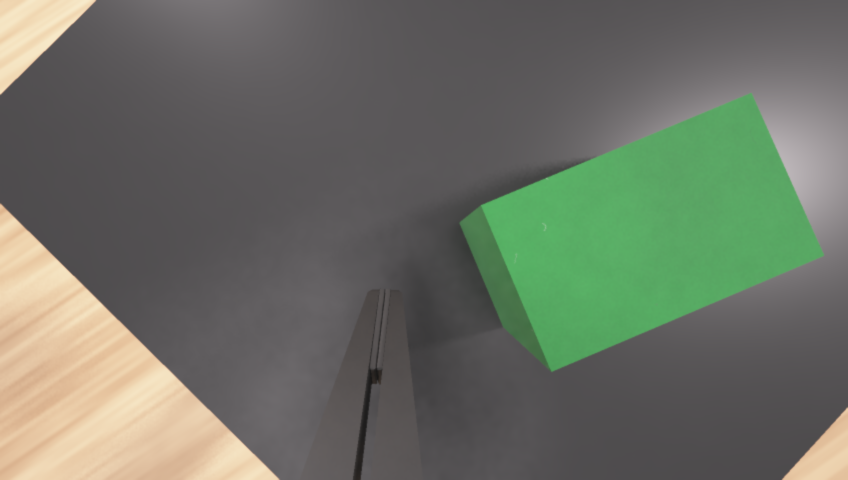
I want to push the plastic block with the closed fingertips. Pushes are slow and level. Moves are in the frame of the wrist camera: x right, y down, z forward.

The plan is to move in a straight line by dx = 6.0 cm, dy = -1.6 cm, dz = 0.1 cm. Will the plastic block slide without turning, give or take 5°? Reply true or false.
true

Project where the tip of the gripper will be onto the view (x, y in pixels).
(593, 241)

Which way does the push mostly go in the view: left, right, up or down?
right

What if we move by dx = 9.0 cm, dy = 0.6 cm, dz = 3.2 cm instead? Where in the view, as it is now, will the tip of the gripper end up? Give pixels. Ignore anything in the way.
(640, 299)

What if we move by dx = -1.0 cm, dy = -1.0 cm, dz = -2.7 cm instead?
(326, 269)

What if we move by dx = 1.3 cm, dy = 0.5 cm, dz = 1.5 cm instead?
(431, 306)

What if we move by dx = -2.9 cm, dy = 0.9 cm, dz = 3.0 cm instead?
(315, 308)

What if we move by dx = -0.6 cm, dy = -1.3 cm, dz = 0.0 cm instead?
(365, 249)

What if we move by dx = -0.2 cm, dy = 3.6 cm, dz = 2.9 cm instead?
(388, 386)

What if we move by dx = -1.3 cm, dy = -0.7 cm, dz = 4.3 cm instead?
(364, 263)
